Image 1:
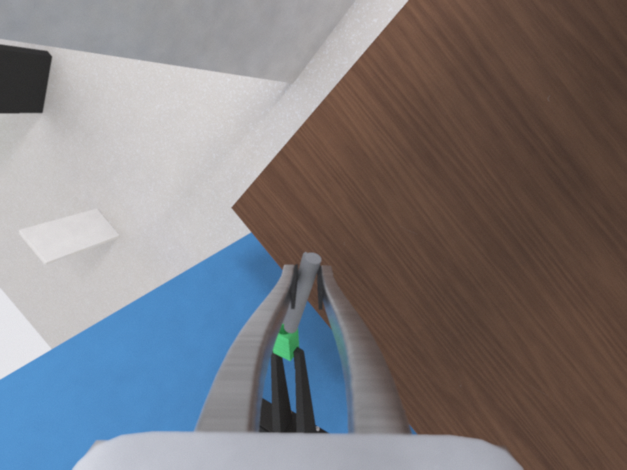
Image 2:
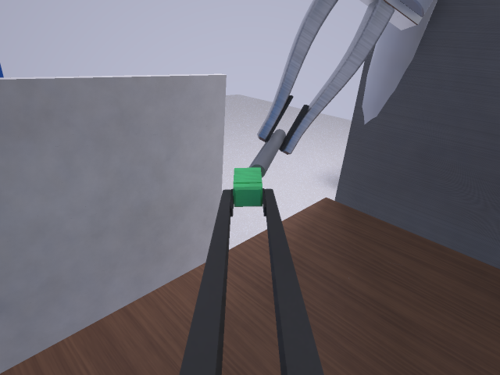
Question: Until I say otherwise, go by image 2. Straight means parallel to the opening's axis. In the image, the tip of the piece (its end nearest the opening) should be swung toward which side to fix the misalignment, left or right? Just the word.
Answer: right
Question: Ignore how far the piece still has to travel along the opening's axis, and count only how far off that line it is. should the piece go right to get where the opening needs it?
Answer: no
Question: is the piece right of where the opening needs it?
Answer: yes
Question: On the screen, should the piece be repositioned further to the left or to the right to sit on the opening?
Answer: It should be repositioned further to the left.
